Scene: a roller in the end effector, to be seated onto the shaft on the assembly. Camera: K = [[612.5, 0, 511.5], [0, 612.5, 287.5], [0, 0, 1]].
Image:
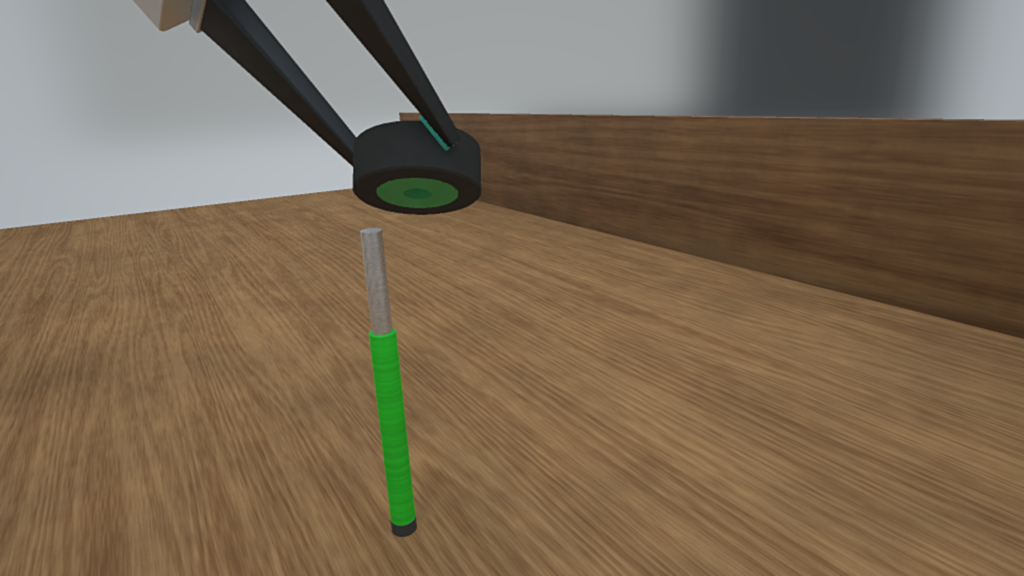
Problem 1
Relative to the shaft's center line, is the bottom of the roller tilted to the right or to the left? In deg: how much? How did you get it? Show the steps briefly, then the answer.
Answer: Bottom at [417, 193]
10 mm back along its center line: [417, 171]
If it were straight, that would be at [415, 169]
The difference has a component of 2.6 px to the right
At about 2.47 px/mm, that's 2.6 / 2.47 = 1.1 mm
Its rear end leans asin(1.1 / 10) = 6° that way, so its bottom points to the left
Answer: left, 6 degrees
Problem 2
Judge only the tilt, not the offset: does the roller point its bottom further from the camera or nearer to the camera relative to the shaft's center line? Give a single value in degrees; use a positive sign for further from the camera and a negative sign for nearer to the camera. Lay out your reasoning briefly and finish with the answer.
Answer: If it were straight, the roller would be seen about 81° from end-on
It's seen about 111° from end-on
Its rear end leans 111 - 81 = 30° further from the camera, so its bottom points nearer to the camera
Answer: -30
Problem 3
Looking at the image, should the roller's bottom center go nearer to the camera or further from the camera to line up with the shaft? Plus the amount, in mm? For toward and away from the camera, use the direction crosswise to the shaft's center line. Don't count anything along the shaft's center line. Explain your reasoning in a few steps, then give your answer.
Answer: Bottom at [417, 193], shaft at [371, 230]
Gap along the axis ≈ 14.9 mm
Pushed straight on, it lands at [420, 229]
Its miss has a component of 3.4 px nearer to the camera
Scale that way ≈ 0.49 px/mm
Offset = 3.4 / 0.49 = 6.9 mm
Answer: further, 6.9 mm
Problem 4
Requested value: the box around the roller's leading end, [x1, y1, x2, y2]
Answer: [352, 167, 481, 215]
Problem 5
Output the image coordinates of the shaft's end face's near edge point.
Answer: [370, 232]
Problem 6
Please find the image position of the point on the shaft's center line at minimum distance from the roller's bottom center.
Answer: [367, 195]
